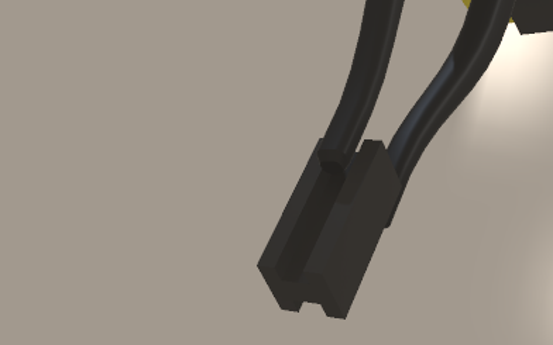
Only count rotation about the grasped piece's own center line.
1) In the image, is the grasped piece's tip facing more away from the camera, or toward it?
toward
